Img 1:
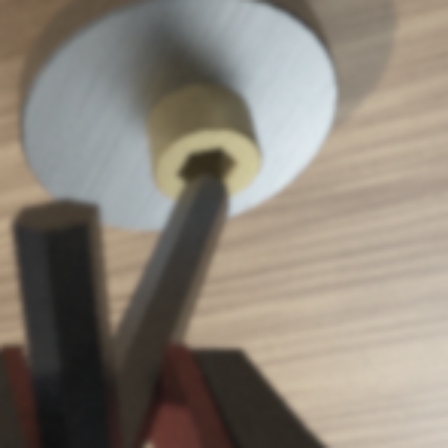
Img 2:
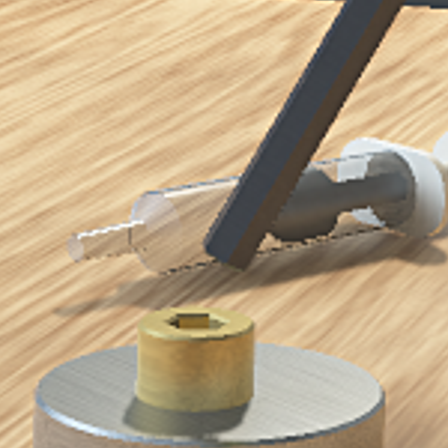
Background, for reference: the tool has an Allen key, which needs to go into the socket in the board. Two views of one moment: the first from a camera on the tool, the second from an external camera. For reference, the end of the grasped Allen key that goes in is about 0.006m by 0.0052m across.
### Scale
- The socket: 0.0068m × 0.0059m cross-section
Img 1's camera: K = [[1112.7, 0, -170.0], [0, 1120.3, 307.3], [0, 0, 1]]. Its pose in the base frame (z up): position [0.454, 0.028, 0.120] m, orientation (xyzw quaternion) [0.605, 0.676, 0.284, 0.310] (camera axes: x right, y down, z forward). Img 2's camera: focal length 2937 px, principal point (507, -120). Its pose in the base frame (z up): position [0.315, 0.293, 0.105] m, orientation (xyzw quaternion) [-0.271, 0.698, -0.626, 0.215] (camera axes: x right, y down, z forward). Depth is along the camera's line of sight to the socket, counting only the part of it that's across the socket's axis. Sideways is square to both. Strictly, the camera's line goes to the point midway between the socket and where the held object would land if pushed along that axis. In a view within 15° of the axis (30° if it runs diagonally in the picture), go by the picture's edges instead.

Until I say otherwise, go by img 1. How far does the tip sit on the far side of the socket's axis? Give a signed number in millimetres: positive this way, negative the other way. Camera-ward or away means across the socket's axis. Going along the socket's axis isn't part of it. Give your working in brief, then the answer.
Img 1: tip at (206, 197), socket at (207, 168)
Img 2: tip at (221, 259), socket at (197, 321)
Let g be the gap along the axis, d the offset away from img 1's camera, and s the offset to the right in img 1
s ≈ -0.7 mm
In img 1 it looks 3.2 mm out along the axis: 0.69 g + 0.72 d = 3.2
In img 2 it looks 2.5 mm across the axis (right is positive): -0.94 d - 0.33 s = 2.5
Solving: g = 7.2 mm, d = -2.4 mm
Answer: -2.4
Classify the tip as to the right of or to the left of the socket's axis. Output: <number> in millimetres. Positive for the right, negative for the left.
-0.7
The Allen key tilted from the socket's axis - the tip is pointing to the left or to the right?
right
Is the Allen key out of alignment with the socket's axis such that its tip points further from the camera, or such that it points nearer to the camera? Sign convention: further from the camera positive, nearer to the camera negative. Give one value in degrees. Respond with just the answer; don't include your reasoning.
+27
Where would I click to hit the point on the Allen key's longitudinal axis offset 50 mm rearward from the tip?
(118, 413)
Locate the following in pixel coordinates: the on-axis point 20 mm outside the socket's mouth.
(233, 292)
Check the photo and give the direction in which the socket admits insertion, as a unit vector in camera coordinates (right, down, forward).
[0.07, -0.76, 0.65]
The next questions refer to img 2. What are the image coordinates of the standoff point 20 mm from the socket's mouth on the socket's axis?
(201, 143)
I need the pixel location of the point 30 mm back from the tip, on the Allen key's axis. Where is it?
(360, 25)
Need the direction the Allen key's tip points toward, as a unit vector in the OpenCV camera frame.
[-0.51, 0.86, 0.02]
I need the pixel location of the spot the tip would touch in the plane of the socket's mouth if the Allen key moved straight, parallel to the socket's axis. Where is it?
(219, 322)
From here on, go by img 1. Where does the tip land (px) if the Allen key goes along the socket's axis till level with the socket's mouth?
(198, 156)
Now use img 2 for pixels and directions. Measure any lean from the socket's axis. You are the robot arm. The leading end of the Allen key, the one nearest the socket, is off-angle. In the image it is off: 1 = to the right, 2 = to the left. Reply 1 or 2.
2
